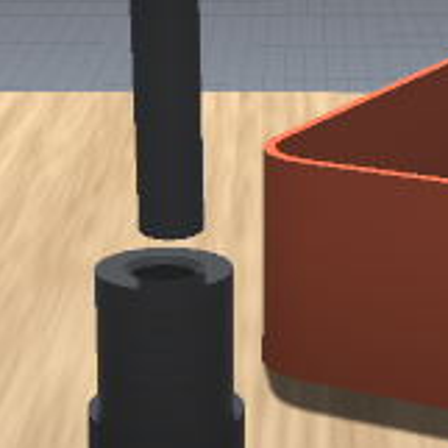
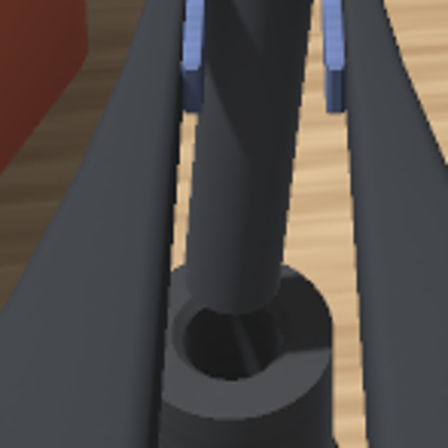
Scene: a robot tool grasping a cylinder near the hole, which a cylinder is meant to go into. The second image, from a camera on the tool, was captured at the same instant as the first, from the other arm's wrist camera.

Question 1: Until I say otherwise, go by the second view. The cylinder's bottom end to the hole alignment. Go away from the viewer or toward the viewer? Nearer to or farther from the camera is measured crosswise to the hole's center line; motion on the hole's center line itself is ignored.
toward
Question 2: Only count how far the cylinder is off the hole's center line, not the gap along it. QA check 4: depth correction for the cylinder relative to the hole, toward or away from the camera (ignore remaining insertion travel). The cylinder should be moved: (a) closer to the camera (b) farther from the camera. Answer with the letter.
a
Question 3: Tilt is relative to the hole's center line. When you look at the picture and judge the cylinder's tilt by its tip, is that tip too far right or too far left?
The tip is too far left.
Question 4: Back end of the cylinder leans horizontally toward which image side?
Right
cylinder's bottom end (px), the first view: (171, 227)
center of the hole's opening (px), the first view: (163, 267)
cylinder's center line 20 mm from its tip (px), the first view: (167, 114)
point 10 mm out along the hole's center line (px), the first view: (162, 210)
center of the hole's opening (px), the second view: (231, 331)
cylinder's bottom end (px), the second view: (231, 275)
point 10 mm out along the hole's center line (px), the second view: (230, 266)
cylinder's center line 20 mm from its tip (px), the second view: (245, 140)
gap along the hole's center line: 7 mm
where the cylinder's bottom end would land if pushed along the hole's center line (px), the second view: (233, 321)
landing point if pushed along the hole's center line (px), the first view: (171, 268)
